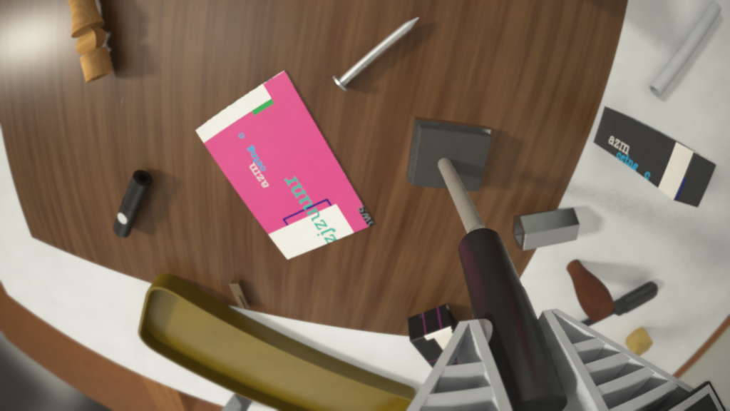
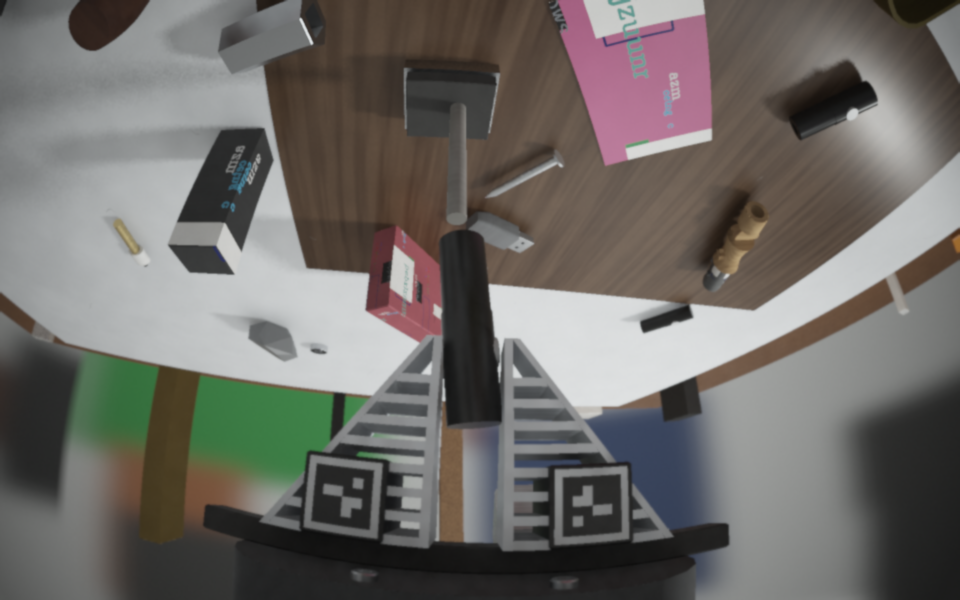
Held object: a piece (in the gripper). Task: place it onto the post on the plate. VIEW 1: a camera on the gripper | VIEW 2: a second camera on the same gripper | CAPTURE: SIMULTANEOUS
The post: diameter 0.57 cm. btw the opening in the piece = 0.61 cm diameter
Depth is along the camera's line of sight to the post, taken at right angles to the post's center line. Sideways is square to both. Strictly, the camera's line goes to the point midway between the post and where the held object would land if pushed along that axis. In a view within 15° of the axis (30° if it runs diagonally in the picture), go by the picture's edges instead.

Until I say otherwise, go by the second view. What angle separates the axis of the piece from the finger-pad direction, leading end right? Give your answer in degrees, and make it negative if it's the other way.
-6
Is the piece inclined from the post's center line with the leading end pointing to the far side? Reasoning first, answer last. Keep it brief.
If it were straight, the piece would be seen about 55° from end-on
It's seen about 57° from end-on
Its tail end leans 57 - 55 = 2° to the far side, so its leading end points to the near side
So: no
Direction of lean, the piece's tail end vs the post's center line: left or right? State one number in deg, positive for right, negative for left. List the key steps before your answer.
Leading end at (461, 241)
30 mm back along its center line: (469, 348)
If it were straight, that would be at (461, 347)
The difference has a component of 7.6 px right
At about 4.21 px/mm, that's 7.6 / 4.21 = 1.8 mm
Its tail end leans asin(1.8 / 30) = 3° that way, so its leading end points left
So: 3
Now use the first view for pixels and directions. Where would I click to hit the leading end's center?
(480, 247)
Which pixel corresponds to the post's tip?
(477, 233)
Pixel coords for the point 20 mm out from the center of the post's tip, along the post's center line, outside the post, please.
(497, 279)
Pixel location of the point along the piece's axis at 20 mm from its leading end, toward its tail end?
(497, 298)
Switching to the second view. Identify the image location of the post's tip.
(456, 218)
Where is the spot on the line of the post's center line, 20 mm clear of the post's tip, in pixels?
(456, 281)
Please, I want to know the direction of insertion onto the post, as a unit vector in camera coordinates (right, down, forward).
[-0.01, -0.89, 0.45]
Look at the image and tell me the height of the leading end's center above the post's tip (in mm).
7.4
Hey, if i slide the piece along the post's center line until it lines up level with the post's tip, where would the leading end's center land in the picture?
(461, 220)
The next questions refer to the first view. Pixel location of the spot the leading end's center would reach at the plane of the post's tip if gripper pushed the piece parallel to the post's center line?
(473, 231)
